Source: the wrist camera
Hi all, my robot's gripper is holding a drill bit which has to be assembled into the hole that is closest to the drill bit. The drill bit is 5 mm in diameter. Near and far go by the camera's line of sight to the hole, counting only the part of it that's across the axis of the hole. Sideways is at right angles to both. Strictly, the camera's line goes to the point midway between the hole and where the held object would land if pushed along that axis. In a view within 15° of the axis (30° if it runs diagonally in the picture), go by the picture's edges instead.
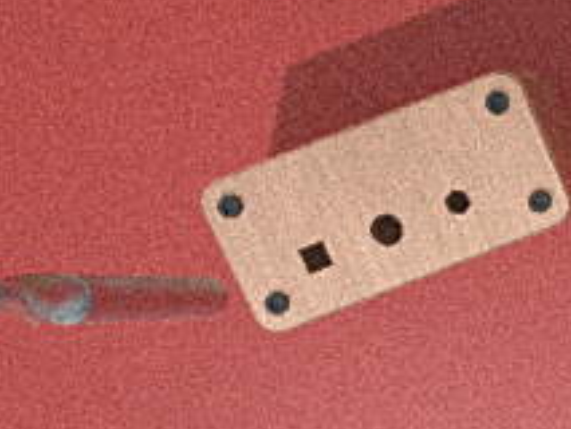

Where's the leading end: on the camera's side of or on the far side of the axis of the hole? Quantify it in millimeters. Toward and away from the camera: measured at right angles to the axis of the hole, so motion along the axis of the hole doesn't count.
2.0 mm to the camera's side
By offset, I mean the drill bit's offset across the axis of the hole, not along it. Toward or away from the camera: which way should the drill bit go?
Away from the camera
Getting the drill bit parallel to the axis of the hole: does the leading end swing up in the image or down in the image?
Up
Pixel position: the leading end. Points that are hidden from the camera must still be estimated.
x=209, y=296
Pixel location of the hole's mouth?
x=386, y=230
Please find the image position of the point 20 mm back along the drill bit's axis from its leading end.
x=126, y=298
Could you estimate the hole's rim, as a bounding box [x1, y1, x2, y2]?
[369, 213, 403, 246]
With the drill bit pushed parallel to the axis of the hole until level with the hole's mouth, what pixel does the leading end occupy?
x=396, y=224
